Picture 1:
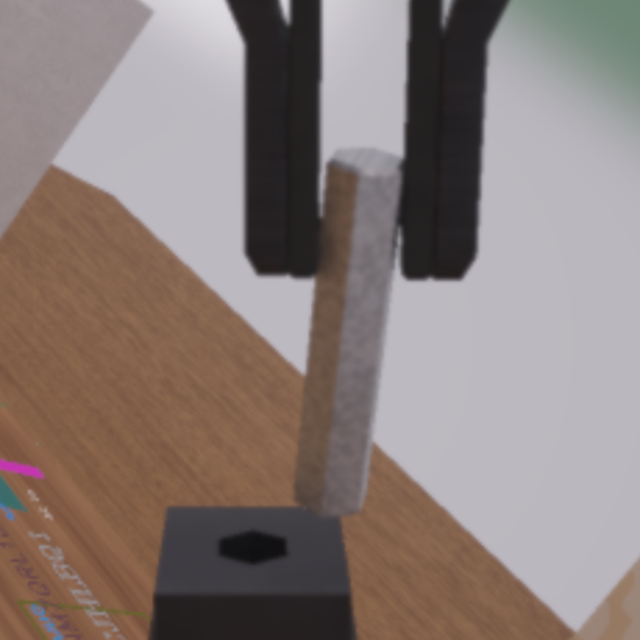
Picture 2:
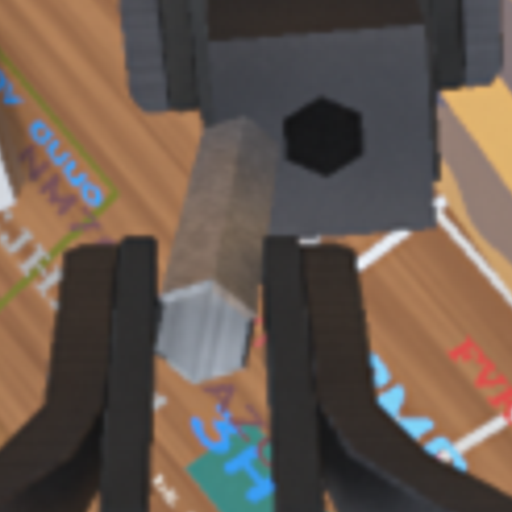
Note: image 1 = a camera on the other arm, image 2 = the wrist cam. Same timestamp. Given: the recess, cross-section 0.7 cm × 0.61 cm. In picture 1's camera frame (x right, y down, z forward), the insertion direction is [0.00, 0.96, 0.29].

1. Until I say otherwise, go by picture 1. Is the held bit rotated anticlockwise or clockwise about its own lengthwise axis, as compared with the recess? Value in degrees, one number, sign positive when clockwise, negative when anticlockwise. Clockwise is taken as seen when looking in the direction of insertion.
15
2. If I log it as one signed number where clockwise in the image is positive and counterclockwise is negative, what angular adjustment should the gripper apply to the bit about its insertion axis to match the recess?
-15°
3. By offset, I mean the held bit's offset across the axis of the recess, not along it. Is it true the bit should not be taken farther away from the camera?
No
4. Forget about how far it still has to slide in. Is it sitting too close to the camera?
Yes
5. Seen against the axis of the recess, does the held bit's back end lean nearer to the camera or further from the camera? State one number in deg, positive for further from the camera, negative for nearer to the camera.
-8
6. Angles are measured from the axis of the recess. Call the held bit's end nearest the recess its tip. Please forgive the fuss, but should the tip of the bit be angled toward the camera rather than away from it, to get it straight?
Yes
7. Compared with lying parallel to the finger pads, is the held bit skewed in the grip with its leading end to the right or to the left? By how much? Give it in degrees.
Left, 5 deg
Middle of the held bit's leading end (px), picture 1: (329, 500)
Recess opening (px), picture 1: (252, 547)
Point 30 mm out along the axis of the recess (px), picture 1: (252, 215)
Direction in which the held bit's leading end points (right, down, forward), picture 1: [-0.07, 0.90, 0.42]
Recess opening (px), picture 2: (323, 137)
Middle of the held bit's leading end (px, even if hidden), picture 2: (237, 156)
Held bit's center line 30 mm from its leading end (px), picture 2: (203, 328)
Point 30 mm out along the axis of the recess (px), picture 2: (353, 358)
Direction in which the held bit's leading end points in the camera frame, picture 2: [0.09, -0.14, 0.99]
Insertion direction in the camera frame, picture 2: [0.00, -0.27, 0.96]
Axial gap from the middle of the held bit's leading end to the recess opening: 5 mm
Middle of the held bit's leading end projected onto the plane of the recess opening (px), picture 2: (236, 125)
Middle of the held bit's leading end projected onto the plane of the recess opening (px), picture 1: (328, 555)
